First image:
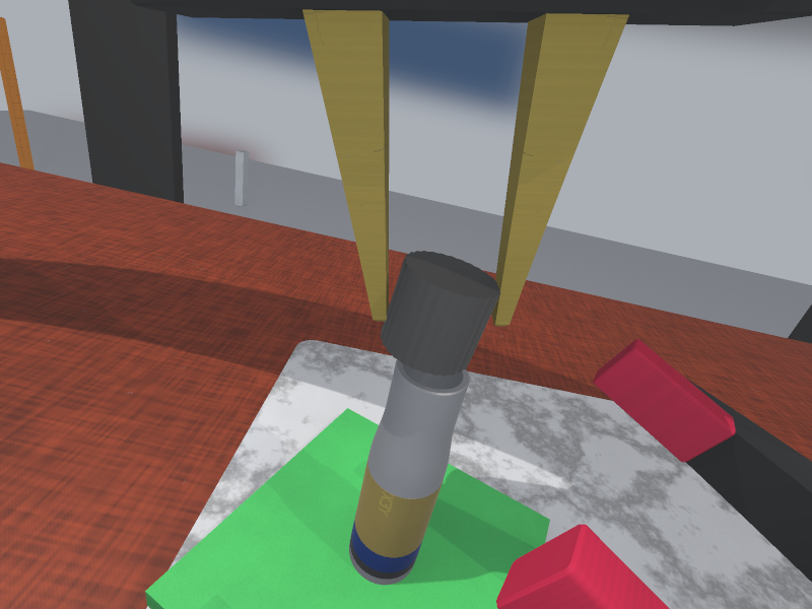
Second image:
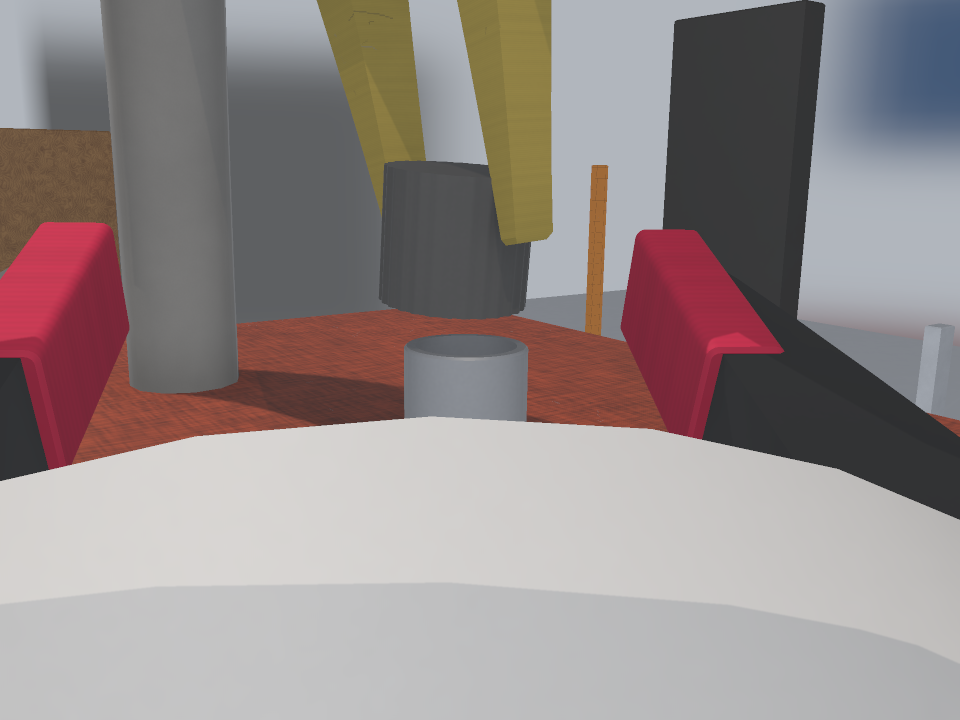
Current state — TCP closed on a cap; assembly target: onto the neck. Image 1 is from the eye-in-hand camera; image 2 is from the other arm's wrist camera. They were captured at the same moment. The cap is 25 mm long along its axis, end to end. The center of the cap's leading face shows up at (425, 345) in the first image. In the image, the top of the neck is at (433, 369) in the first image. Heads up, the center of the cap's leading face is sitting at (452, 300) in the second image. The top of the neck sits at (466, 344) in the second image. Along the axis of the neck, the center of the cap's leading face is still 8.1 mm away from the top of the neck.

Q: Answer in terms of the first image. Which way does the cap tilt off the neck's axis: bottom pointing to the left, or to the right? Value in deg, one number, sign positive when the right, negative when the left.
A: -6
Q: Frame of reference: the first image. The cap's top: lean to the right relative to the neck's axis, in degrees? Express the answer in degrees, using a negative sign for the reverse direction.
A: 6
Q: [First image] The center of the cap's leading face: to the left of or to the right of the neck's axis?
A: left
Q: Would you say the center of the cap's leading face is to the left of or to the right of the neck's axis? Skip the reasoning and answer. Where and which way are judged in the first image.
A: left
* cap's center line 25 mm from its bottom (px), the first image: (452, 274)
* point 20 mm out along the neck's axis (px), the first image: (448, 315)
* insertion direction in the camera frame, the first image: [-0.20, 0.88, 0.44]
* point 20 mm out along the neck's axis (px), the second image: (467, 241)
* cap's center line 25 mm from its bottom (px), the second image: (460, 171)
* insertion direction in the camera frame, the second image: [-0.01, 0.98, 0.21]
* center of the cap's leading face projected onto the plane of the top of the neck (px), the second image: (451, 341)
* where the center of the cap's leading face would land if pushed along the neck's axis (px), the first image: (419, 367)
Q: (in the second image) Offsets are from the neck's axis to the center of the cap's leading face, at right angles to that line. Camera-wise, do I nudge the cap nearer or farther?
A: nearer
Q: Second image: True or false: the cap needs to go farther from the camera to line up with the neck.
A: False
